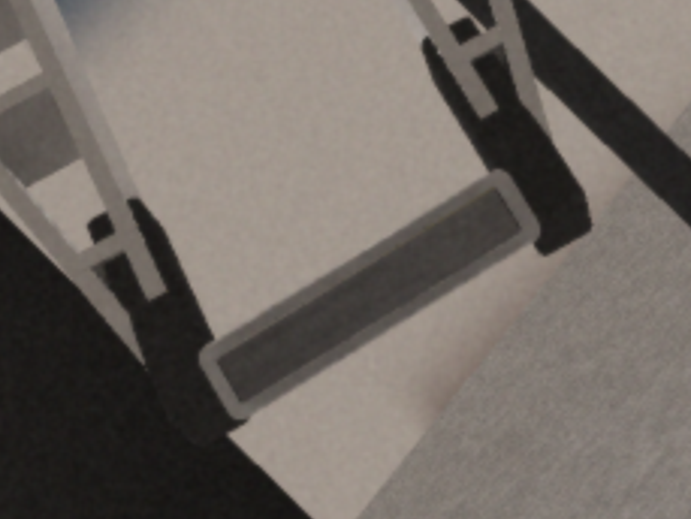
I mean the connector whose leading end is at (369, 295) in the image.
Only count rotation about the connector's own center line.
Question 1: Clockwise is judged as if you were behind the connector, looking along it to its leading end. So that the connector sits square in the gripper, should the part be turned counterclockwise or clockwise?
counterclockwise
